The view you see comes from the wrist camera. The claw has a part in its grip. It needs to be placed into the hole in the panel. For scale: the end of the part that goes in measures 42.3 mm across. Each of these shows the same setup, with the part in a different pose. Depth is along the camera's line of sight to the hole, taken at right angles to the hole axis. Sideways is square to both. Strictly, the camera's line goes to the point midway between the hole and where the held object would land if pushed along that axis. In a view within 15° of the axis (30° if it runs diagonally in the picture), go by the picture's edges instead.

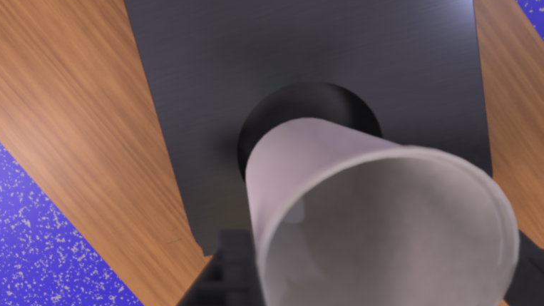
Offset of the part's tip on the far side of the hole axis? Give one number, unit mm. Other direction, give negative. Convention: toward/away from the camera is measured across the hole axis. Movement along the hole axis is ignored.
5
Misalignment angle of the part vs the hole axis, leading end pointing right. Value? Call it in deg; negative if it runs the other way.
-6
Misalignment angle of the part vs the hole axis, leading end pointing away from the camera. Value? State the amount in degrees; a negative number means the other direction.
-8
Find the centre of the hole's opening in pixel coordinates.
[307, 152]
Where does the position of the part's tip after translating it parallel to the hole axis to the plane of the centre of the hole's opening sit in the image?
[300, 169]

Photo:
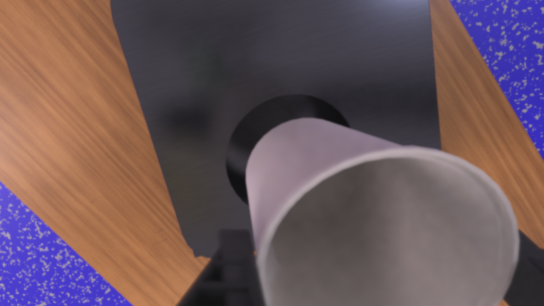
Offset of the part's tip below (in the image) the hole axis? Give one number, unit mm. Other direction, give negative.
0
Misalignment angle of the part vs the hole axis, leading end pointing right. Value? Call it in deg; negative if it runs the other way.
0
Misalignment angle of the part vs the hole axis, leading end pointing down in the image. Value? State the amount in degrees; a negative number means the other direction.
0
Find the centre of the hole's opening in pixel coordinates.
[290, 158]
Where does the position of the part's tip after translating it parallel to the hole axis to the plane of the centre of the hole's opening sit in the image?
[290, 158]

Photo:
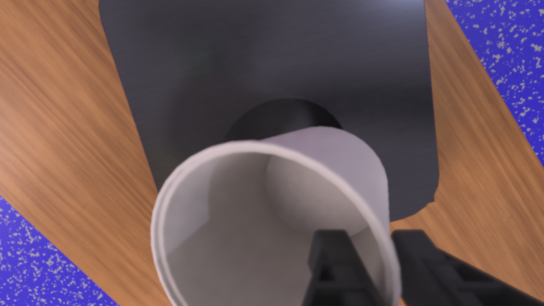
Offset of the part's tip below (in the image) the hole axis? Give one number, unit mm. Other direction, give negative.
1
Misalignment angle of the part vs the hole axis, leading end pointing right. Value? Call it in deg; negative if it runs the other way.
32
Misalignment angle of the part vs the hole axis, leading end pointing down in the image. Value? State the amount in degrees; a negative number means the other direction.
2
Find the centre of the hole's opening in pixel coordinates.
[283, 163]
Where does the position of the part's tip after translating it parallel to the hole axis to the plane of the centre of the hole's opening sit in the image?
[303, 165]

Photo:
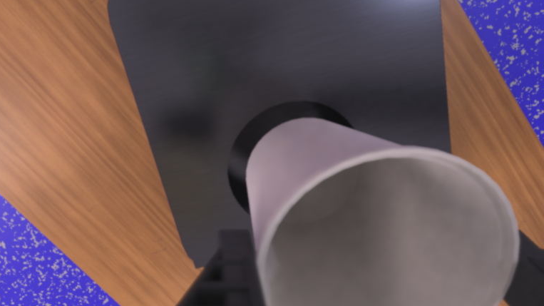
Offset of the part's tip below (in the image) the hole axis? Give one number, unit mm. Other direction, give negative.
-1
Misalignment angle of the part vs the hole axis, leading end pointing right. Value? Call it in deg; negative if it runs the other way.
0
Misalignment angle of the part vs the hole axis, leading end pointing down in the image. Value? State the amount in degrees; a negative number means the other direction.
0
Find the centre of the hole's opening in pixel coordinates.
[294, 167]
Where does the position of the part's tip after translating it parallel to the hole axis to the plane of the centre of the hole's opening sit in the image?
[295, 164]

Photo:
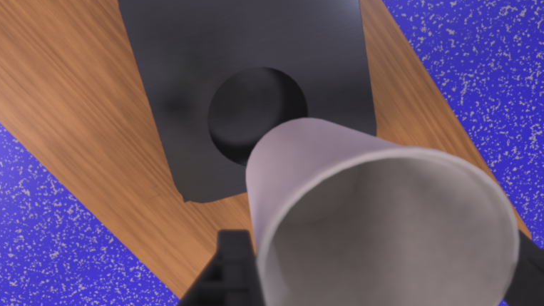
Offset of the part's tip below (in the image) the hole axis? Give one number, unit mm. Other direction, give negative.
7
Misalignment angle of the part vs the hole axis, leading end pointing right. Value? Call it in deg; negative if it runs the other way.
2
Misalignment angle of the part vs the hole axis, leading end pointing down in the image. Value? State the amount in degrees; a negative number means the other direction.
-1
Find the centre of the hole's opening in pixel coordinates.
[258, 118]
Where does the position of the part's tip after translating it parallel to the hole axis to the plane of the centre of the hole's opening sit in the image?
[261, 132]

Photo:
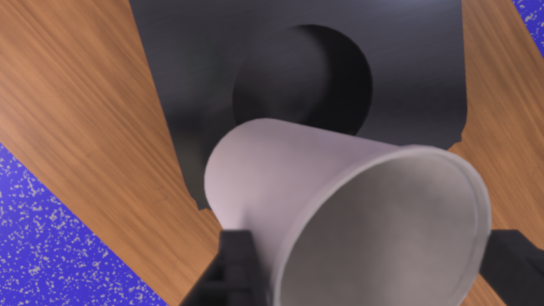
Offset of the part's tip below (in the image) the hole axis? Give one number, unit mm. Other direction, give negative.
26
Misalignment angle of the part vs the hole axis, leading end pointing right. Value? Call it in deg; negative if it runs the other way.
-17
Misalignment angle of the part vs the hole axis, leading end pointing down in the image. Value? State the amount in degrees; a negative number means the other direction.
0
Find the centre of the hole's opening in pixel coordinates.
[302, 98]
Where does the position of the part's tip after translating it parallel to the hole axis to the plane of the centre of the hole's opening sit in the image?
[251, 161]

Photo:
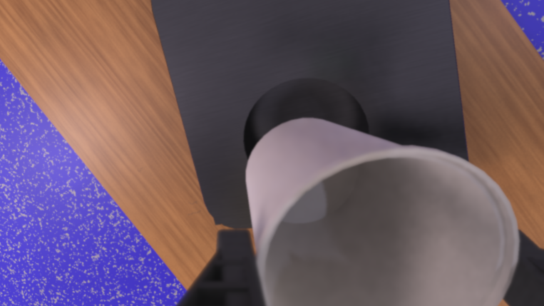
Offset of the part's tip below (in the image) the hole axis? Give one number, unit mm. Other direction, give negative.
5
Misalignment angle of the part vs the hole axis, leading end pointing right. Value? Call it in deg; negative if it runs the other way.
-16
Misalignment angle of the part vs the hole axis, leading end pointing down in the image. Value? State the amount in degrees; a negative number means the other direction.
-2
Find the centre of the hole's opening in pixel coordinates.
[303, 139]
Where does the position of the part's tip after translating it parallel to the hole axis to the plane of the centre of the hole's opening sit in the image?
[302, 151]

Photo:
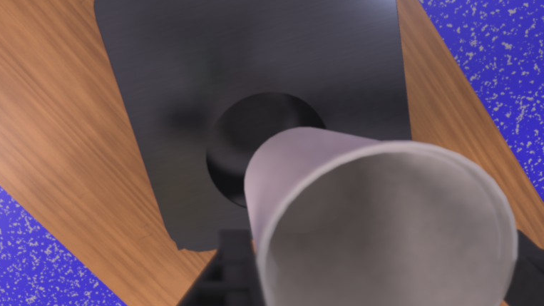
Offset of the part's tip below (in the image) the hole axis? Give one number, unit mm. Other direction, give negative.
4
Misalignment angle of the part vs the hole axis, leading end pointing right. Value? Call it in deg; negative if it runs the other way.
0
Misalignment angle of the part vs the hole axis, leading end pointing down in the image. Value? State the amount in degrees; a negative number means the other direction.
3
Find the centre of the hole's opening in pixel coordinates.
[267, 154]
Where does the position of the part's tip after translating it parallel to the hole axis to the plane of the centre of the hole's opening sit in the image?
[284, 162]
